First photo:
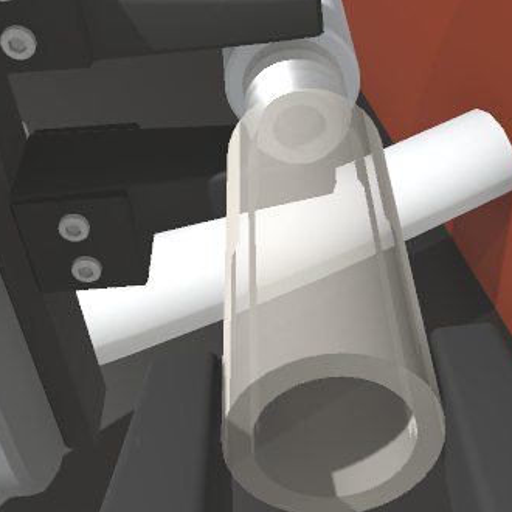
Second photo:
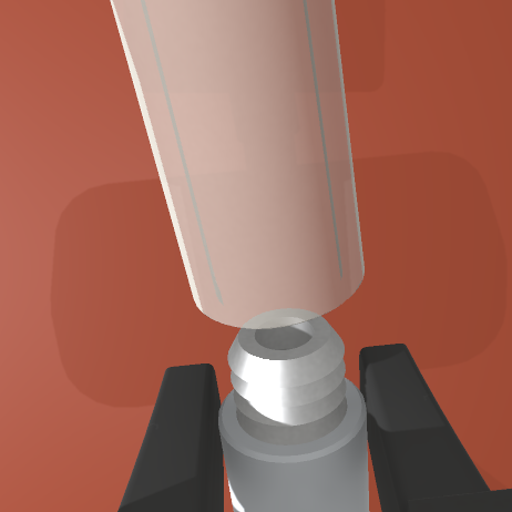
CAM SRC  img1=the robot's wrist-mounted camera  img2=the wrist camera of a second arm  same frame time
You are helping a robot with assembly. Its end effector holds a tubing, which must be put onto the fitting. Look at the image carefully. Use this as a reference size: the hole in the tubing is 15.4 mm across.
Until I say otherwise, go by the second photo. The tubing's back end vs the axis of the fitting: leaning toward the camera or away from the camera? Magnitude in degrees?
1.8° toward
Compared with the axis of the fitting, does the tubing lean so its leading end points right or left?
Right
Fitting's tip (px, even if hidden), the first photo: (300, 128)
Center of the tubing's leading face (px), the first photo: (306, 158)
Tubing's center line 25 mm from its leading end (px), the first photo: (316, 264)
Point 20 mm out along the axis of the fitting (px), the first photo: (313, 212)
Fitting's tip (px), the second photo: (284, 332)
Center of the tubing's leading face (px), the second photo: (278, 279)
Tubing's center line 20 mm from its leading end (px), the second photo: (247, 117)
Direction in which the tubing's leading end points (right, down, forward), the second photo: [0.13, 0.80, 0.58]
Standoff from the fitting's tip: 7.7 mm
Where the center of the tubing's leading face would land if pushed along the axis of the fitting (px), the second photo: (284, 332)
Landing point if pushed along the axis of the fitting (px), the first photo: (301, 128)
